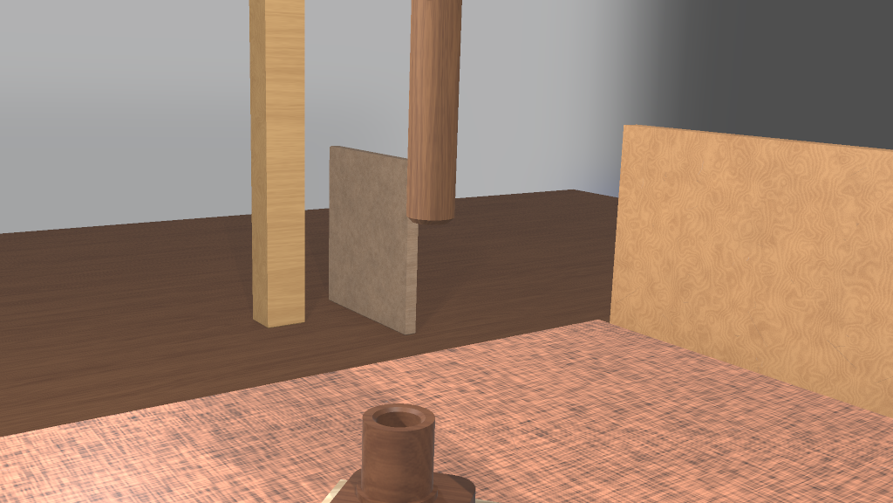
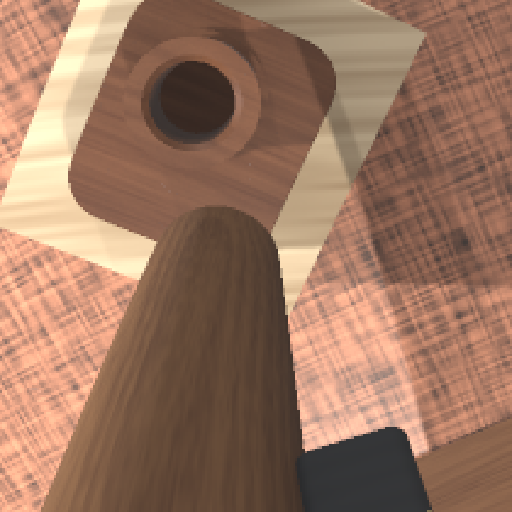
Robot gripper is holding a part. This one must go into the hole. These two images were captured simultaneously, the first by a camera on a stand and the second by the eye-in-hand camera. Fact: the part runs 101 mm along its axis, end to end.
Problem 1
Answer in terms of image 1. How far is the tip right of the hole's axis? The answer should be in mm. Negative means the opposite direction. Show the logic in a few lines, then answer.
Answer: Tip at [430, 221], hole at [398, 416]
Gap along the axis ≈ 82.3 mm
Pushed straight in, it lands at [424, 434]
Its miss has a component of 25.8 px right
Scale that way ≈ 2.56 px/mm
Offset = 25.8 / 2.56 = 10.1 mm
Answer: +10.1
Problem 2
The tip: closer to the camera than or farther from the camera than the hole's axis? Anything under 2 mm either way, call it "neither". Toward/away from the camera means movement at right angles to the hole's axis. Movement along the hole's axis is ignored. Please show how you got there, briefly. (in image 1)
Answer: Tip at [430, 221], hole at [398, 416]
Gap along the axis ≈ 82.3 mm
Pushed straight in, it lands at [424, 434]
Its miss has a component of 17.0 px closer to the camera
Scale that way ≈ 1.01 px/mm
Offset = 17.0 / 1.01 = 16.8 mm
Answer: closer
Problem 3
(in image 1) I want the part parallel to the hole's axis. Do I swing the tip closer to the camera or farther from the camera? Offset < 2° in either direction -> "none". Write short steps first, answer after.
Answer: If it were straight, the part would be seen about 80° from end-on
It's seen about 80° from end-on
Its back end leans 80 - 80 = 0°
Answer: none
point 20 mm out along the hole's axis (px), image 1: [400, 369]
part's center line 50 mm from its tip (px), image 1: [434, 81]
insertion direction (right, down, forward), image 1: [-0.03, 0.98, 0.20]
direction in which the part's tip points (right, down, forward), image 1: [-0.03, 0.98, 0.20]
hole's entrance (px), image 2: [191, 103]
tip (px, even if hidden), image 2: [216, 265]
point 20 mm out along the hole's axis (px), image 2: [186, 108]
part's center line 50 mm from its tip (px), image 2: [199, 380]
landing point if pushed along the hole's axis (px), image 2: [228, 185]
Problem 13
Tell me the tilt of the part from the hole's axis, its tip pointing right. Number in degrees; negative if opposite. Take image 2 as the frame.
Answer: 0
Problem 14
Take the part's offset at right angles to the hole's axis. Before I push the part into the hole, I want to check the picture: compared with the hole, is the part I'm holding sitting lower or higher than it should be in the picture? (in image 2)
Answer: lower
